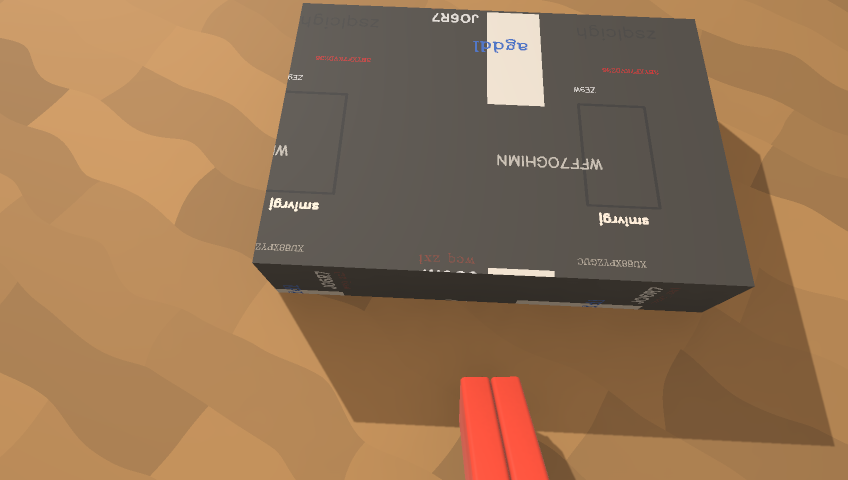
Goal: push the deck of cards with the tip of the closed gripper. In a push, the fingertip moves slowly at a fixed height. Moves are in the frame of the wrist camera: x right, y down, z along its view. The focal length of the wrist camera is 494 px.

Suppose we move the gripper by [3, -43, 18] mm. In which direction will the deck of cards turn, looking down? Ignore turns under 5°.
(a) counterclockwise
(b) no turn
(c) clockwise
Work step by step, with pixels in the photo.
The push goes from [487, 395] to [492, 189].
In the photo, it goes mostly up.
The center of mass is at [493, 151]. Projected to the push's height, it's at [490, 163].
The push's line passes through the center of mass.
Pushing up, through the center of mass, slides it with almost no turn.
Answer: b

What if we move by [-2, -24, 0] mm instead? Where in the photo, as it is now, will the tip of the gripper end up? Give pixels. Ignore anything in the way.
[477, 276]
